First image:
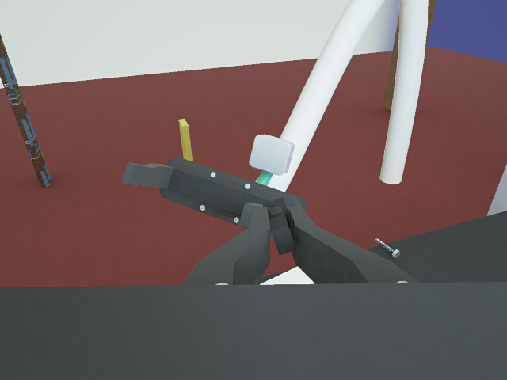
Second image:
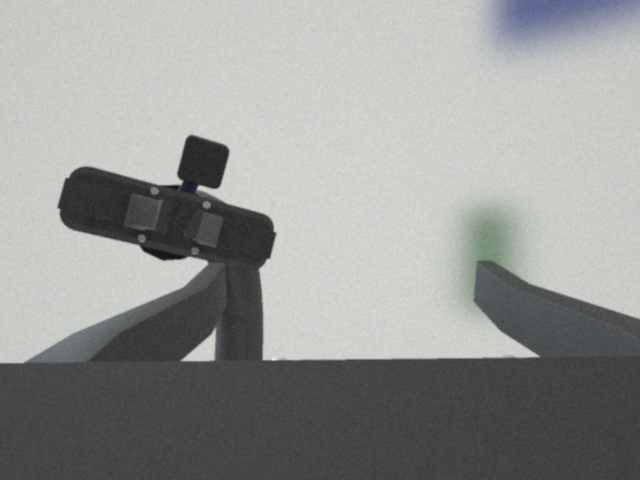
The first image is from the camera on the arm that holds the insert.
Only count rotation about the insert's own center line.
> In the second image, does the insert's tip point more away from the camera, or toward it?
toward
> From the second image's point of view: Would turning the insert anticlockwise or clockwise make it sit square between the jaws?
anticlockwise
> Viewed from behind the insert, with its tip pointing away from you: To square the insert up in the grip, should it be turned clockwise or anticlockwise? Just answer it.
clockwise
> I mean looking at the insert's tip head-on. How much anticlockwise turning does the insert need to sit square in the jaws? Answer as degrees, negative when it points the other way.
19
